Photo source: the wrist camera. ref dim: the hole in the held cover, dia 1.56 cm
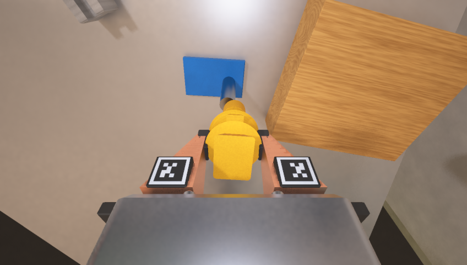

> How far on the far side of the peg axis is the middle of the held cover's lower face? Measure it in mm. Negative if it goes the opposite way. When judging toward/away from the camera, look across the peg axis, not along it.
2.7
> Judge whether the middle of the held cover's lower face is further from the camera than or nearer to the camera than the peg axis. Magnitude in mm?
further, 2.7 mm
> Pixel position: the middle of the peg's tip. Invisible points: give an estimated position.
[227, 104]
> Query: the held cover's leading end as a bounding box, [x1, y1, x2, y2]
[223, 99, 245, 120]
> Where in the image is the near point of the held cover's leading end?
[234, 99]
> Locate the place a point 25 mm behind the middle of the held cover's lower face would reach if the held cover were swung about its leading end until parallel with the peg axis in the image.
[234, 126]
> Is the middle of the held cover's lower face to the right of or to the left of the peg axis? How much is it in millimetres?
right, 6.3 mm
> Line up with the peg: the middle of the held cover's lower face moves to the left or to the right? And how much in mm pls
left, 6.3 mm
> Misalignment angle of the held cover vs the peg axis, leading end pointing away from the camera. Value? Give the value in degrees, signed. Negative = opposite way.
10
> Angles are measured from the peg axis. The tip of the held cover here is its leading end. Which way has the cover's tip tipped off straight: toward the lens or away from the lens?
Away from the lens, by 10°.
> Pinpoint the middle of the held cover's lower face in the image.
[234, 110]
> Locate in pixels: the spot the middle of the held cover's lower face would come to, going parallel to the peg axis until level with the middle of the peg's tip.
[234, 107]
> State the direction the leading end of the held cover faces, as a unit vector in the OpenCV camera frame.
[0.01, -0.43, 0.90]
